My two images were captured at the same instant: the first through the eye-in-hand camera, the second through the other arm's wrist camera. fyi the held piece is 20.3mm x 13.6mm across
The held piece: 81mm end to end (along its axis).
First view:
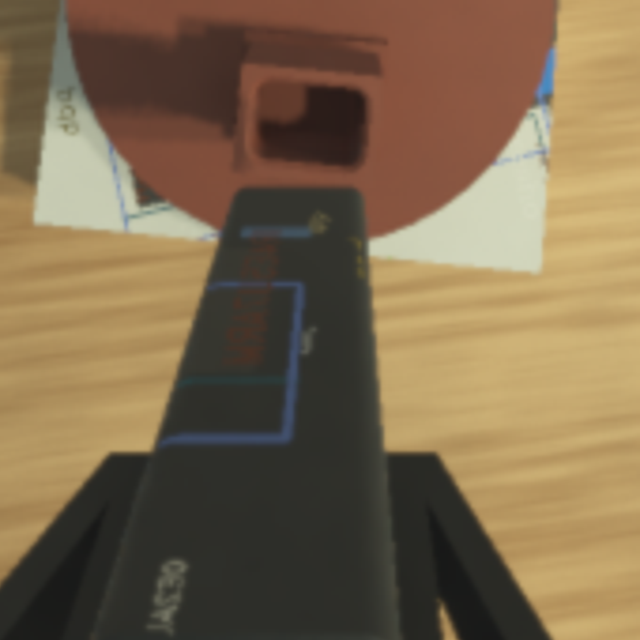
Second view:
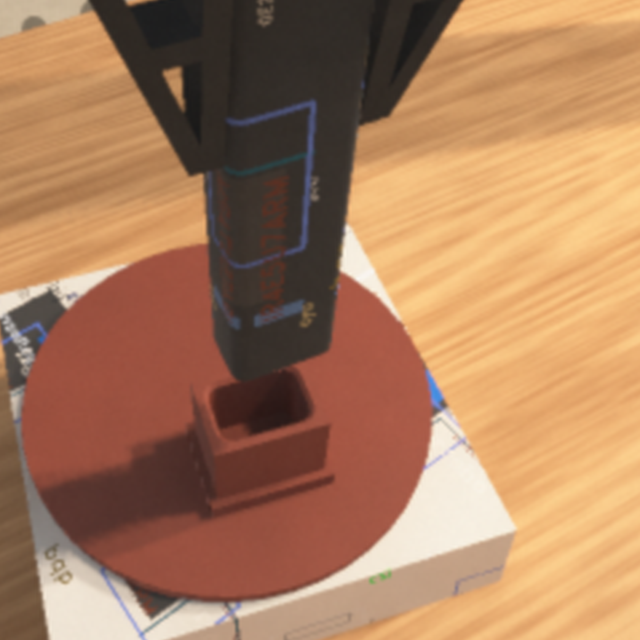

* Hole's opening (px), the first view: x=307, y=124
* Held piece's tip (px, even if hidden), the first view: x=298, y=230
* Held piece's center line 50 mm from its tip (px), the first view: x=275, y=440
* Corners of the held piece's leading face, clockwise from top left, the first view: x=236, y=189, x=359, y=189, x=360, y=271, x=236, y=271
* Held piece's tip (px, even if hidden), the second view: x=271, y=342
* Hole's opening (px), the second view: x=258, y=401
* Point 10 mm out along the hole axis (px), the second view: x=259, y=377
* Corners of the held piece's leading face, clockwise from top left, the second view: x=214, y=334, x=302, y=304, x=330, y=350, x=238, y=383
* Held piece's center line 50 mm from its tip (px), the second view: x=277, y=140
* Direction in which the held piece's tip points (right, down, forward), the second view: [0.04, 0.63, 0.78]
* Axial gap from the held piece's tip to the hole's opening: 31.8 mm
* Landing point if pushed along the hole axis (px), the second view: x=269, y=426
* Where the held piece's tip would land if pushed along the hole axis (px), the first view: x=305, y=161
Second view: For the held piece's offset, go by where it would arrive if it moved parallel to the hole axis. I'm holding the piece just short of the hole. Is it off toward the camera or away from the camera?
It's off toward the camera.
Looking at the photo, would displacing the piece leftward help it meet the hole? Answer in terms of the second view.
Yes
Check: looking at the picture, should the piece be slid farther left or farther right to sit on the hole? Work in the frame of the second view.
Farther left
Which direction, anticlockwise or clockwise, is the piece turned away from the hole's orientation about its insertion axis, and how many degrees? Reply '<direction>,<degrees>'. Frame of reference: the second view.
anticlockwise,5
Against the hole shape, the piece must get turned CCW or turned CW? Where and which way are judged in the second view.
CW
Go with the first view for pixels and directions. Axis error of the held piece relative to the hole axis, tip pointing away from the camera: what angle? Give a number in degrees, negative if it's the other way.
0
